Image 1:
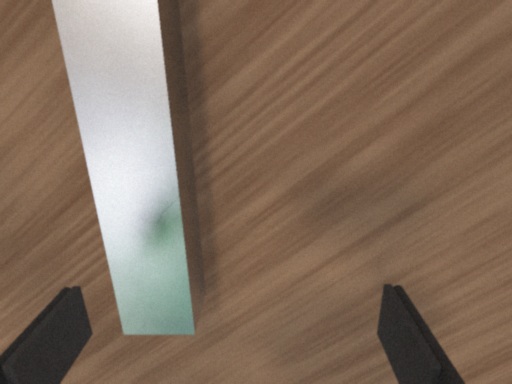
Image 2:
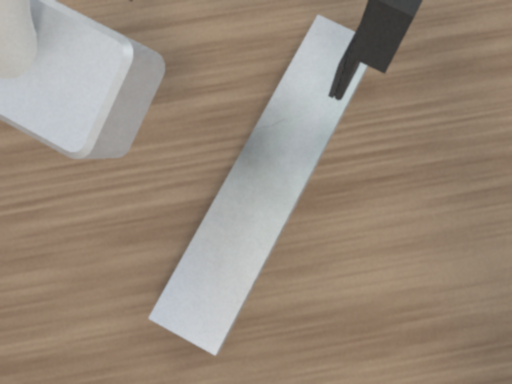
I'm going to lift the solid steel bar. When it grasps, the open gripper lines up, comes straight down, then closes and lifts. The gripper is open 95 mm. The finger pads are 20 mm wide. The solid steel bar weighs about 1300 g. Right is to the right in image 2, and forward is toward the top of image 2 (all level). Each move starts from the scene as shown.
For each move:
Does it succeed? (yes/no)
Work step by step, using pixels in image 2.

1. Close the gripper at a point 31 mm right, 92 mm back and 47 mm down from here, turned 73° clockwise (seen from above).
Open fingertips: [288, 359] and [319, 162]
Their height above the table: 12 mm
Way in: a finger hits the solid steel bar at [322, 151].
Answer: no

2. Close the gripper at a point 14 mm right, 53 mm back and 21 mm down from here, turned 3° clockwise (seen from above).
Open fingertips: [181, 110] and [365, 214]
Their height above the table: 39 mm
Way in: clear.
Between the pads: nothing. They close 10 mm short of it.
Answer: no
